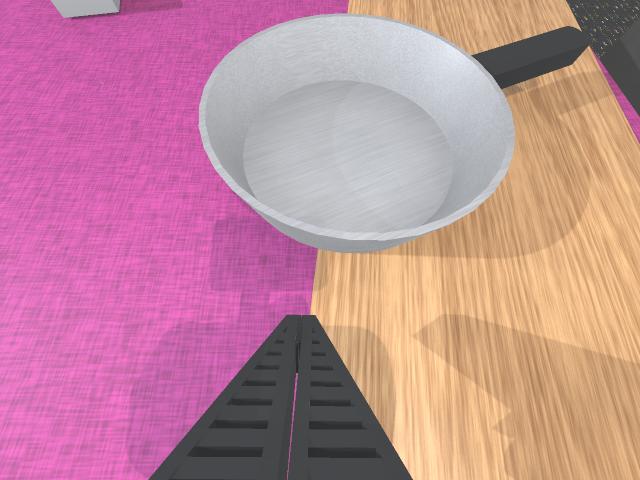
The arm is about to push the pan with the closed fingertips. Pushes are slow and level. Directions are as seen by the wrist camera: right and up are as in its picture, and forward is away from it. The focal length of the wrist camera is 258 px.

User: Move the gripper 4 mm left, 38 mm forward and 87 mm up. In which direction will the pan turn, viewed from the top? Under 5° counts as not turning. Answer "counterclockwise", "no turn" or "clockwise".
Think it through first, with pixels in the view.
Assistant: The push goes from (301, 329) to (298, 139).
In the view, it goes mostly up.
The center of mass is at (357, 136). Projected to the push's height, it's at (364, 105).
The push's line passes left of the center of mass.
Pushing up, left of the center of mass, turns it clockwise.
Answer: clockwise

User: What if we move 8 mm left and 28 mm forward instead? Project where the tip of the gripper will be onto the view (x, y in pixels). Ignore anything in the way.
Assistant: (289, 309)

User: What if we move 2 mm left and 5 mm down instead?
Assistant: (295, 341)

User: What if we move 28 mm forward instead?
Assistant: (305, 309)

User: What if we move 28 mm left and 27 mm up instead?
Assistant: (227, 259)

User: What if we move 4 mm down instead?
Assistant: (301, 338)
